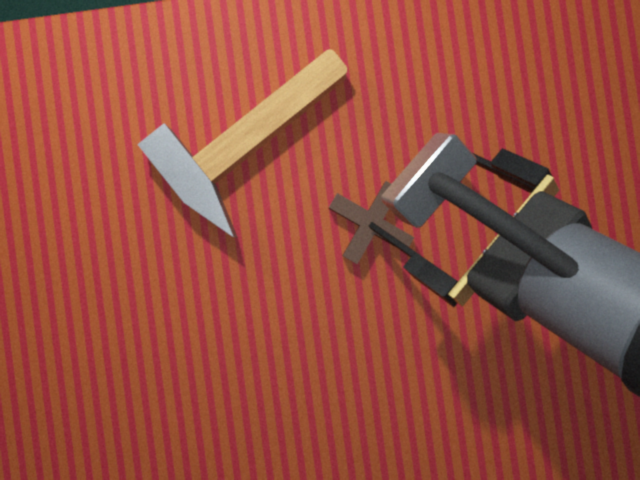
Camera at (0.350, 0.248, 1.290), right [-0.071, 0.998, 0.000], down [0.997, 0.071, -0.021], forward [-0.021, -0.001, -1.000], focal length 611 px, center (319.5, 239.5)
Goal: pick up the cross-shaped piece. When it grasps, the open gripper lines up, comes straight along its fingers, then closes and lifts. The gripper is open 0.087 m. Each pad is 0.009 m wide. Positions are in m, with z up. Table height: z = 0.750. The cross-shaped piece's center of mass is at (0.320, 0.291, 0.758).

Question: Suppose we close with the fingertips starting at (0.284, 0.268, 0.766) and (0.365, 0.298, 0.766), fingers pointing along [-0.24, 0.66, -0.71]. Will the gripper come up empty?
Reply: Yes.
